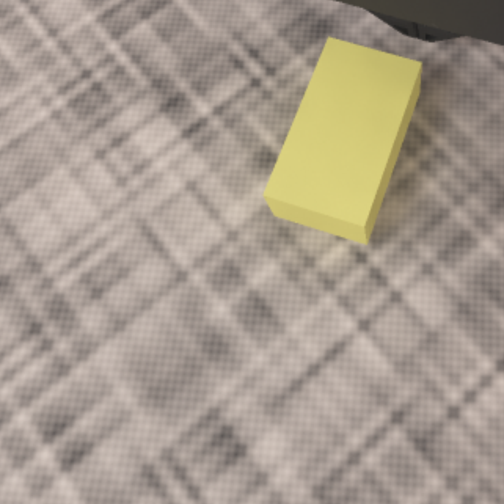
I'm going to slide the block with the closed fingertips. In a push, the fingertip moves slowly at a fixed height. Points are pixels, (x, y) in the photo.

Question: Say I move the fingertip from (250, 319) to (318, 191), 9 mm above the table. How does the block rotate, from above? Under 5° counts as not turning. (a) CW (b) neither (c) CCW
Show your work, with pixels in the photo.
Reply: In the photo, it goes mostly up.
The center of mass is at (347, 139).
The push's line passes through the center of mass.
Pushing up, through the center of mass, slides it with almost no turn.
Answer: b
